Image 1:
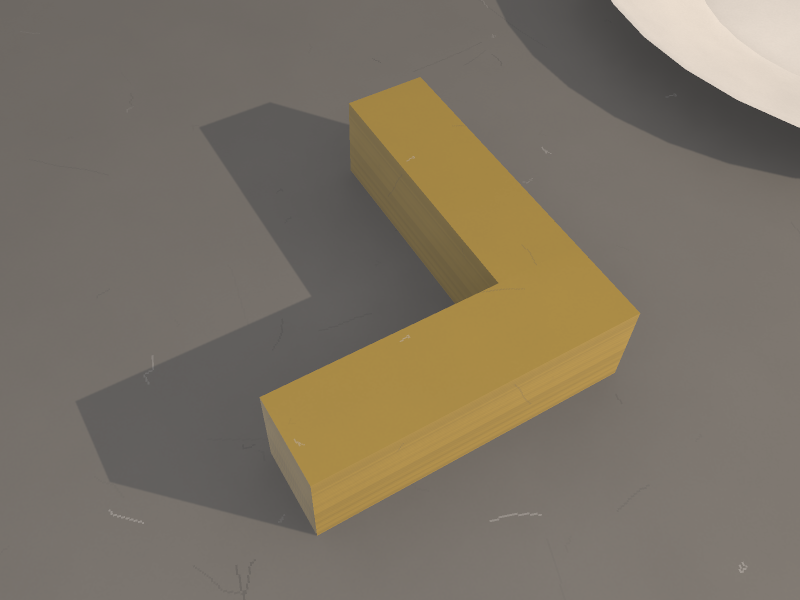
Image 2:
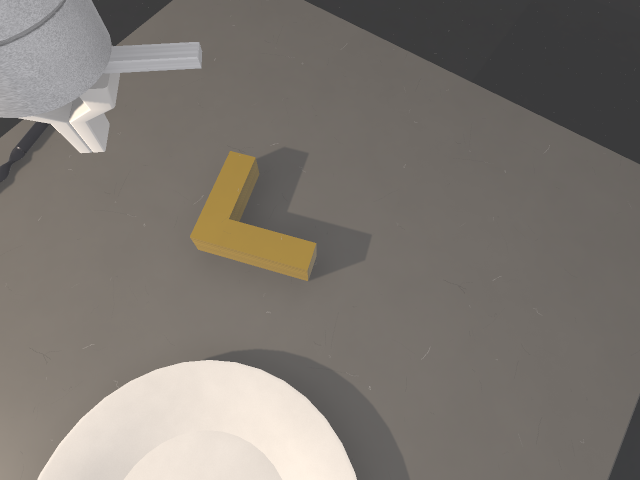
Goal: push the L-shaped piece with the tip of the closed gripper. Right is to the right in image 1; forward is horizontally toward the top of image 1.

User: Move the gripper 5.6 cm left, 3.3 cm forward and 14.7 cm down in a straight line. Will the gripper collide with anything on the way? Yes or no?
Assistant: No
